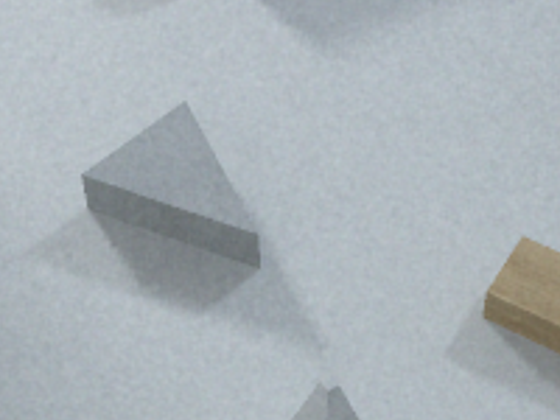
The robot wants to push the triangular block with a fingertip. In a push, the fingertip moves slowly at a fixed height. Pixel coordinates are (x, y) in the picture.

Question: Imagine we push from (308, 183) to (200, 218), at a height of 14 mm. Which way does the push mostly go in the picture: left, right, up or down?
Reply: left

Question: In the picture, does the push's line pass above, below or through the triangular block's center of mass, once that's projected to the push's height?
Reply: Below it

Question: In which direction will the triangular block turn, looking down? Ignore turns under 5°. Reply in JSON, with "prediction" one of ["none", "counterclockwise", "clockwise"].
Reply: {"prediction": "clockwise"}
